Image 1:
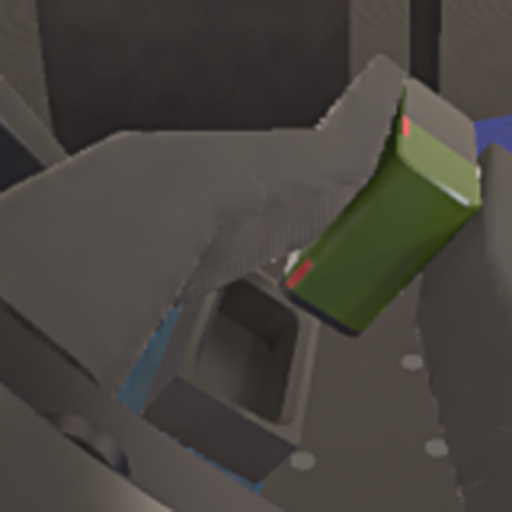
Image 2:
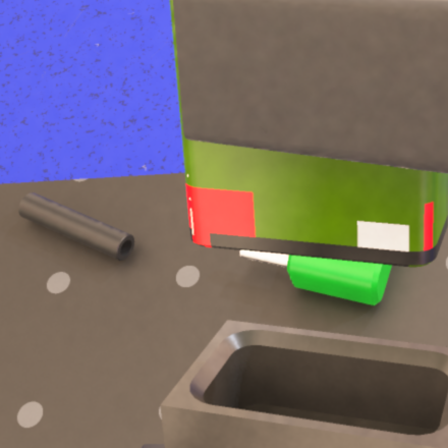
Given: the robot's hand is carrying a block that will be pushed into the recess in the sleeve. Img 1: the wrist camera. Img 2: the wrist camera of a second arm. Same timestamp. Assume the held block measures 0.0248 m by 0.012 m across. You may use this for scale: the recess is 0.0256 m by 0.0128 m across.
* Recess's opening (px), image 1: (257, 339)
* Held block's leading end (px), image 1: (326, 264)
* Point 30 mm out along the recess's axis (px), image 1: (386, 200)
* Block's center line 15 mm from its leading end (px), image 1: (395, 188)
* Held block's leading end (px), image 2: (320, 233)
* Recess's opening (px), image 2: (327, 376)
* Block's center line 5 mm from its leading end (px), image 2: (319, 187)
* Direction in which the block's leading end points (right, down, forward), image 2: [0.02, 0.94, 0.34]
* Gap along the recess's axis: 16.9 mm
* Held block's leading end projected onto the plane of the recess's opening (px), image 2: (324, 376)
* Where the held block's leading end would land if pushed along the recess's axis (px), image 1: (258, 338)

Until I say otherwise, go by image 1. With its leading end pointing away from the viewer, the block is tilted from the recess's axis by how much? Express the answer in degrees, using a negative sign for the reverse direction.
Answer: 0

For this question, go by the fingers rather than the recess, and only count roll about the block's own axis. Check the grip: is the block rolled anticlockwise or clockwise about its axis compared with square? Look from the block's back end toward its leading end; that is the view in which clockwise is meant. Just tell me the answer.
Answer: Anticlockwise

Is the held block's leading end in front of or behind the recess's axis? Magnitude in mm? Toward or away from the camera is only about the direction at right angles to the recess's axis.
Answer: 0.3 mm behind

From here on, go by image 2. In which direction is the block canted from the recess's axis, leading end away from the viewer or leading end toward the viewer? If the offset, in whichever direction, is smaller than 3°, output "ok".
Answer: ok

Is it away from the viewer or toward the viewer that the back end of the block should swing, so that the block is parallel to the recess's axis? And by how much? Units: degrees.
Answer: 0°

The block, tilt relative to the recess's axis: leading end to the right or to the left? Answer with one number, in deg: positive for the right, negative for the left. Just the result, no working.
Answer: 0
